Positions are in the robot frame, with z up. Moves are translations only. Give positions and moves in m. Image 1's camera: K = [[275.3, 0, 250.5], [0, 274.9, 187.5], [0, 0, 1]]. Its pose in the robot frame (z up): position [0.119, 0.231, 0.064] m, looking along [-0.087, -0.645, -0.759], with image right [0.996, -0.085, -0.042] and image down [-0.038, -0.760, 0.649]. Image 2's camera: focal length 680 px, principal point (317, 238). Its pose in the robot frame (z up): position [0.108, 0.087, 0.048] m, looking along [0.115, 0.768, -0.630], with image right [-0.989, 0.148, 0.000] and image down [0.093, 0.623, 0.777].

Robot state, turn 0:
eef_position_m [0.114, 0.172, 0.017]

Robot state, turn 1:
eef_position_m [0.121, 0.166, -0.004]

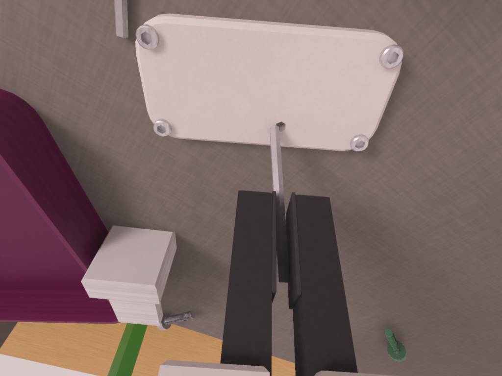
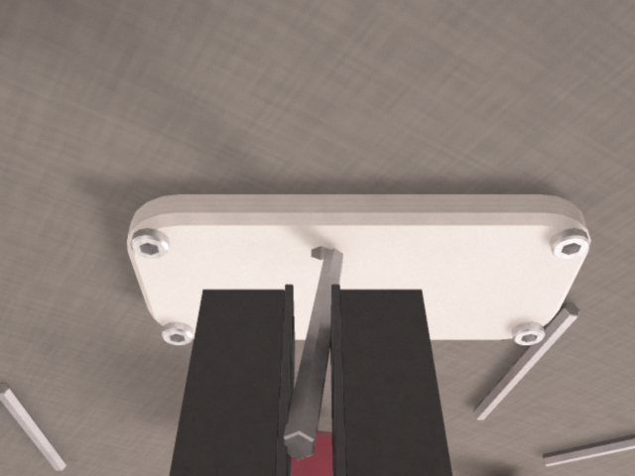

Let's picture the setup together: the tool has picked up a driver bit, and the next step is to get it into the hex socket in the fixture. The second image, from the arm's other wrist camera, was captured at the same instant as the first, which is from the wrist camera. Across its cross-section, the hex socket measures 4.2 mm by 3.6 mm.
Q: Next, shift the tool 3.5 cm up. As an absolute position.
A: [0.121, 0.166, 0.031]

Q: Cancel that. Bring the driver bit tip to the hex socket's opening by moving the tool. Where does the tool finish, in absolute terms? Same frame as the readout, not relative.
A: [0.123, 0.166, -0.005]

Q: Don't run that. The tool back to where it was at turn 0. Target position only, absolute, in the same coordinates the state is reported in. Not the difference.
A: [0.114, 0.172, 0.017]
